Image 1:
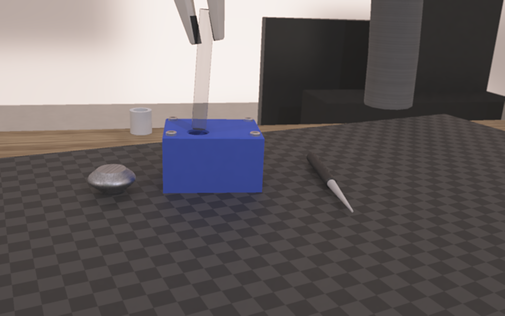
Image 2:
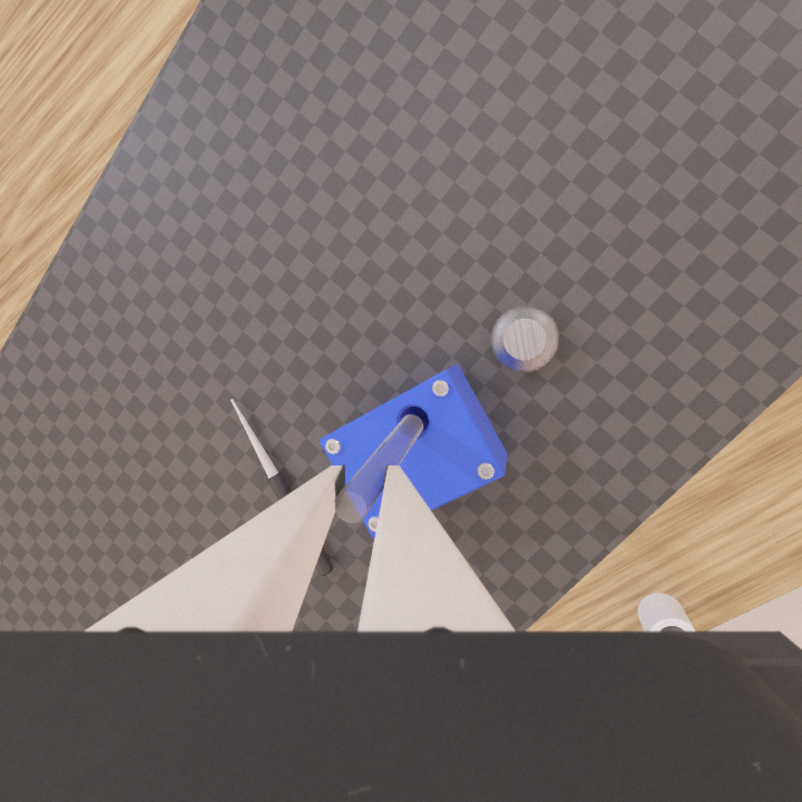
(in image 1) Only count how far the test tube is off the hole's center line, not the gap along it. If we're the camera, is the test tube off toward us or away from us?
away from us

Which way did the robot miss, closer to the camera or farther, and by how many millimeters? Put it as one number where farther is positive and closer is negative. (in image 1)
+0.9 mm

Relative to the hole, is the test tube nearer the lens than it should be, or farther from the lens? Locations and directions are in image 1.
Farther

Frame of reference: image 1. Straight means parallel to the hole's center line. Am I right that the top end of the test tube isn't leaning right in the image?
No

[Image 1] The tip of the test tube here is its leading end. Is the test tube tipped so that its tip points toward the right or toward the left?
Its tip points toward the left.

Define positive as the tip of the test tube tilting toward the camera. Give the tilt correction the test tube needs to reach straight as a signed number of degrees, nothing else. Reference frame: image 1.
-6

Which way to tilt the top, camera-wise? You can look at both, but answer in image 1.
Toward the camera.

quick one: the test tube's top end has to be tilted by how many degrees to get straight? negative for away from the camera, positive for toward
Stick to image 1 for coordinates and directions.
+6°
